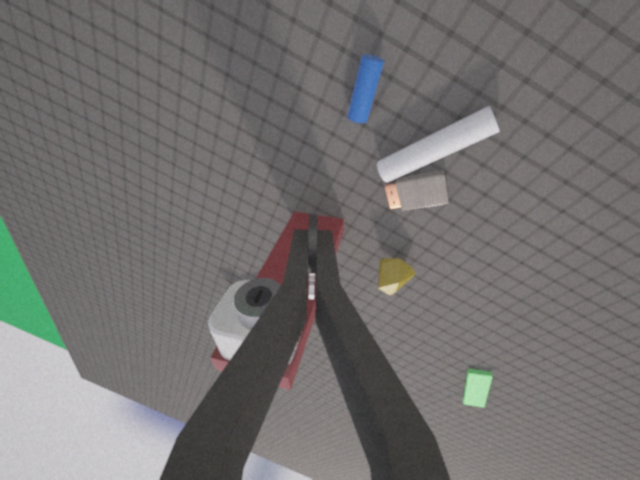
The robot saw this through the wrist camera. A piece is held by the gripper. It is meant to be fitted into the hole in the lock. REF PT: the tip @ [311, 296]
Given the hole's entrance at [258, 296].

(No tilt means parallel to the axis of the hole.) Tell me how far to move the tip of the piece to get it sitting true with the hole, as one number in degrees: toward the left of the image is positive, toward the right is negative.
-4°

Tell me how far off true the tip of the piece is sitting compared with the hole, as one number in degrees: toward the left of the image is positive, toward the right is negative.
4°

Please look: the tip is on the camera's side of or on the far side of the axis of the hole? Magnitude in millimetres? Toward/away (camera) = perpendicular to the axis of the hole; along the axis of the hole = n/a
camera's side, 12.6 mm

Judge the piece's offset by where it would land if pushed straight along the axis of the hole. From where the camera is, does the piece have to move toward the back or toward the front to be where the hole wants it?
back

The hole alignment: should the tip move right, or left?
left

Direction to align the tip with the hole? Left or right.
left
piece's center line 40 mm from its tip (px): [313, 231]
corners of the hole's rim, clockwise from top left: [259, 289], [264, 290], [257, 303], [252, 302]
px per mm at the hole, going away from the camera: 1.5
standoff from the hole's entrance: 7.4 mm
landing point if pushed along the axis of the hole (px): [312, 306]
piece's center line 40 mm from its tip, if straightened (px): [307, 233]
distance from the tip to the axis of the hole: 28.5 mm
